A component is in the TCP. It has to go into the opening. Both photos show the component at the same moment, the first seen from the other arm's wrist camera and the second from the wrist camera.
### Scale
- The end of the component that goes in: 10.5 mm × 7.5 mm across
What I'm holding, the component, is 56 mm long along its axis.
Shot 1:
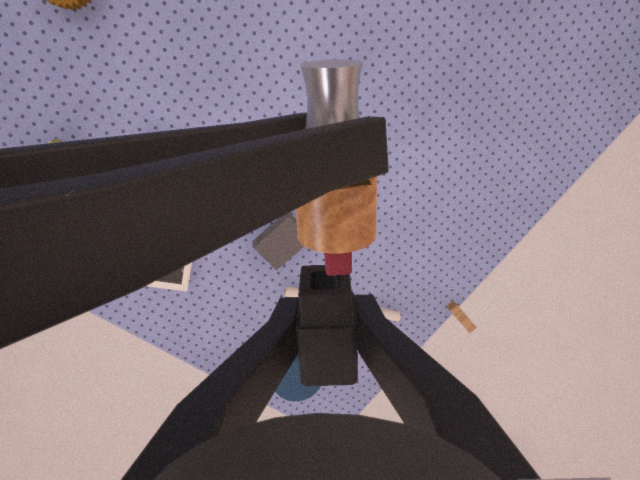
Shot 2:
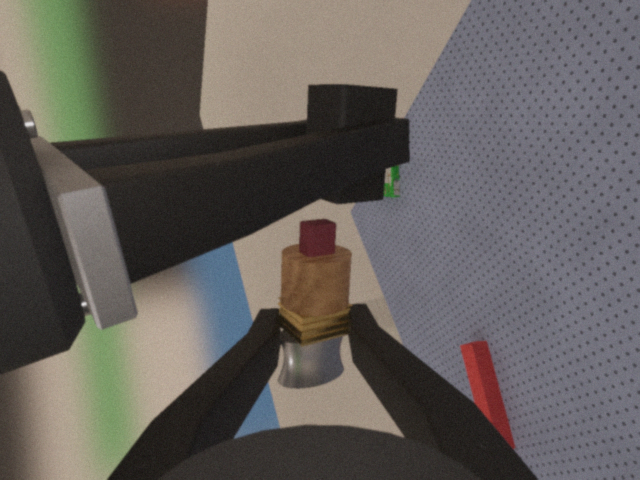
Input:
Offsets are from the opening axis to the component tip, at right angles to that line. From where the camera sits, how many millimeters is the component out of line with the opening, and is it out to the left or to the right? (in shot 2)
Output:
8.5 mm, to the left
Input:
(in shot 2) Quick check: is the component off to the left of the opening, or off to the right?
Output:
It's off to the left.
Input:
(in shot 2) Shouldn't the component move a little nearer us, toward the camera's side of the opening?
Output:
No
